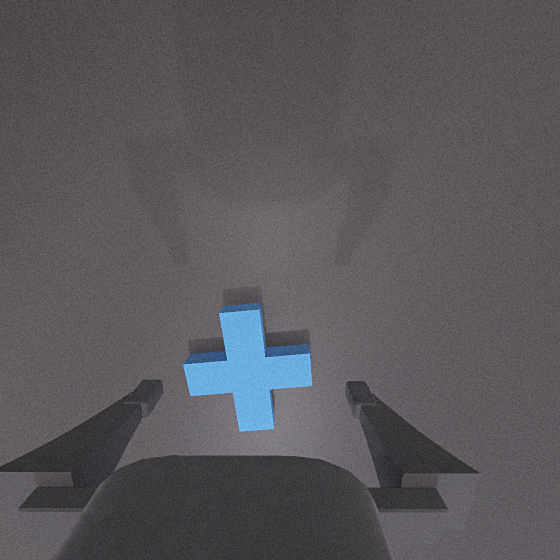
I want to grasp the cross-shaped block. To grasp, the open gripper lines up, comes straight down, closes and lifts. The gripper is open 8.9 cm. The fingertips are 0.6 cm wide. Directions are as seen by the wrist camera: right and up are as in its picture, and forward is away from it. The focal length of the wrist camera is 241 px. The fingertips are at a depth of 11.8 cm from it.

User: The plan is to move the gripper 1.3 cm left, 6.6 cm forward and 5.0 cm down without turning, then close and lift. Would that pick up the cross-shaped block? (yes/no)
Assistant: yes

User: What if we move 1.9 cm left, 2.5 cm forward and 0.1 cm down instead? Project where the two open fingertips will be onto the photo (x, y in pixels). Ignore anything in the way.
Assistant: (152, 370) and (302, 371)

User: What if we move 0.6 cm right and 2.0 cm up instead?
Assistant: (176, 346) and (357, 348)

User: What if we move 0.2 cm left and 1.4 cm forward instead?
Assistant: (173, 374) and (335, 376)

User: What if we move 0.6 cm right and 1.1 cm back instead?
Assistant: (165, 397) and (365, 398)

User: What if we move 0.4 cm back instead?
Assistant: (159, 389) and (347, 391)

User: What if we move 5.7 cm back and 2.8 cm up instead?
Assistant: (55, 373) and (404, 376)

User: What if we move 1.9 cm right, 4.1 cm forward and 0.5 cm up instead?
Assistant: (222, 350) and (356, 352)

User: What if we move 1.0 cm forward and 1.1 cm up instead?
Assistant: (173, 357) and (340, 358)
